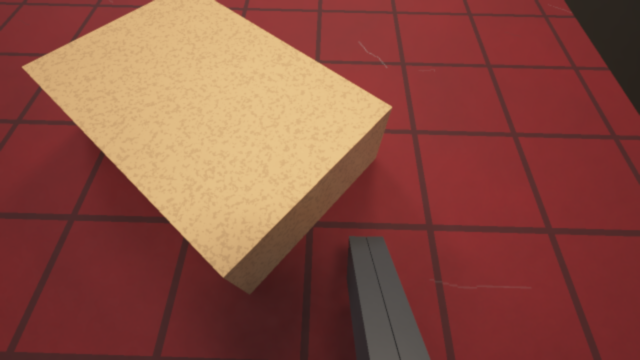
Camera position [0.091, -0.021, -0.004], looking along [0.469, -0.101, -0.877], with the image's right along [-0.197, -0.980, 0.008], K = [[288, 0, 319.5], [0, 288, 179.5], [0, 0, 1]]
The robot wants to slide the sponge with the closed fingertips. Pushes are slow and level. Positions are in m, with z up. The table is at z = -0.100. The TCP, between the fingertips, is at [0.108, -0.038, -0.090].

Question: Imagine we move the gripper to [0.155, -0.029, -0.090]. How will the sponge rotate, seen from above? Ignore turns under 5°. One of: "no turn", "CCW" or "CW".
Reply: CCW

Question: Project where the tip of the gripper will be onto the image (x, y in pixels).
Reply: [306, 138]

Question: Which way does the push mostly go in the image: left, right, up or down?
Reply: up

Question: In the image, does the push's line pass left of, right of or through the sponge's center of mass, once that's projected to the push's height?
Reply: Right of it

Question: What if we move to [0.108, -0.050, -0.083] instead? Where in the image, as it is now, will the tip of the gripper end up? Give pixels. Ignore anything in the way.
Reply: [408, 244]

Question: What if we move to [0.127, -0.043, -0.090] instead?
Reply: [362, 197]
